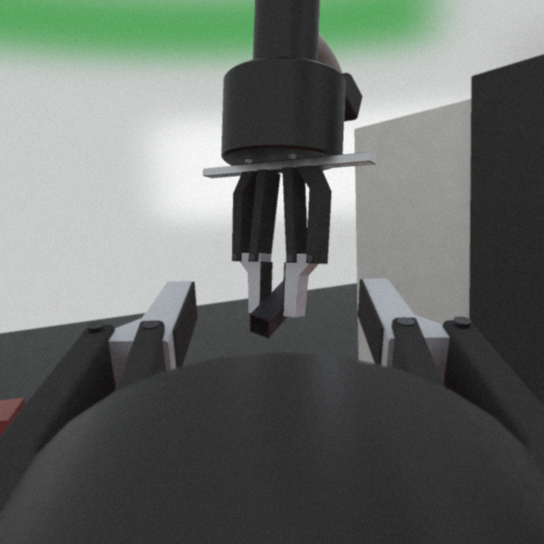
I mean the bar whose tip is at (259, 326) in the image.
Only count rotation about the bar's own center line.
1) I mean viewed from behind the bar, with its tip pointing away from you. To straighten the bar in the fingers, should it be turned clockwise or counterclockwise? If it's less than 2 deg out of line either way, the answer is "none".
Clockwise
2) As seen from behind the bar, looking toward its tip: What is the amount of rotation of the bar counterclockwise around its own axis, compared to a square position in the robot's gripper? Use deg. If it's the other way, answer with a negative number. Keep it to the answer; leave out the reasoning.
16
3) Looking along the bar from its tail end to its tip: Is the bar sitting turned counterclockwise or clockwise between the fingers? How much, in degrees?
16 deg counterclockwise
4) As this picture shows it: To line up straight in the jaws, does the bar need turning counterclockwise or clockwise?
Counterclockwise
